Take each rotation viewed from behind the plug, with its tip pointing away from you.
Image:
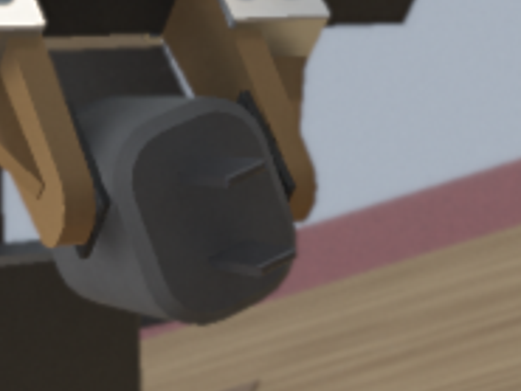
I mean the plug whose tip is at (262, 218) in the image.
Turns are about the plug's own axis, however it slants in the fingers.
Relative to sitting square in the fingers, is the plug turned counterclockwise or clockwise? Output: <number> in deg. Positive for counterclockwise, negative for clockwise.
-18.9
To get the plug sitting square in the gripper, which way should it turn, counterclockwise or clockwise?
Counterclockwise
